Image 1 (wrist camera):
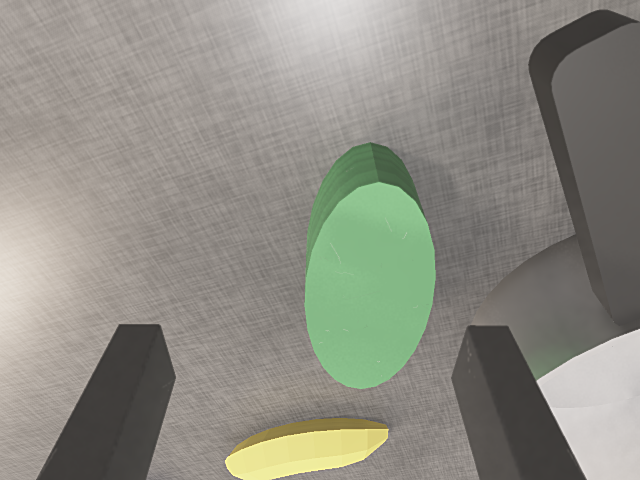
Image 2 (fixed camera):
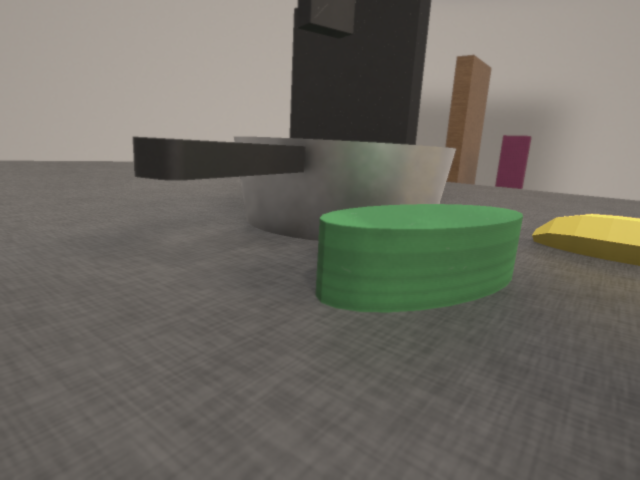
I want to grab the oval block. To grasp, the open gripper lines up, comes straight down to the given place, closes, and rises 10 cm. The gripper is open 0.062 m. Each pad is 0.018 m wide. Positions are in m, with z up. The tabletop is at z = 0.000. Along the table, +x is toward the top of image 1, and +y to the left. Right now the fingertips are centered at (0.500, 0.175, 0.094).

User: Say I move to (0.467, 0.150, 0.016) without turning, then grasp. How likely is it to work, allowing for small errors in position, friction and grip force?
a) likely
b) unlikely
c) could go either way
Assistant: a
